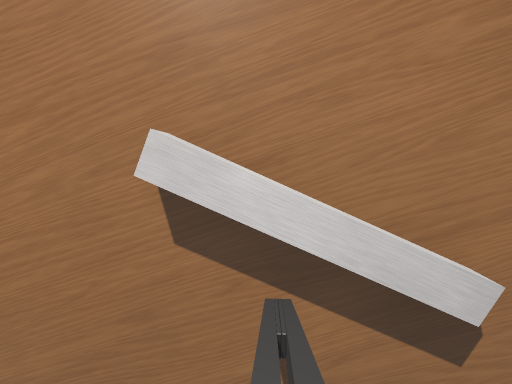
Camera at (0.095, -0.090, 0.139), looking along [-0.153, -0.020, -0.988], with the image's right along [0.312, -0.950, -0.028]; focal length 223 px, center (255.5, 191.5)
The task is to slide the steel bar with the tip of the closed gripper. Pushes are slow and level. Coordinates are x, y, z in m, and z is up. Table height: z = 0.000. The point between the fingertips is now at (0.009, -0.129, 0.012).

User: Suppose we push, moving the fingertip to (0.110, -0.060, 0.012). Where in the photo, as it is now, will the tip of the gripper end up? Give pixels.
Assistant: (219, 114)

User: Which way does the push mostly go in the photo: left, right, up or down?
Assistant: up

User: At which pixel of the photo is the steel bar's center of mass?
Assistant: (317, 226)

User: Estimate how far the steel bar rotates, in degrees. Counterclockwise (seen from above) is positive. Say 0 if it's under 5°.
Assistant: -24
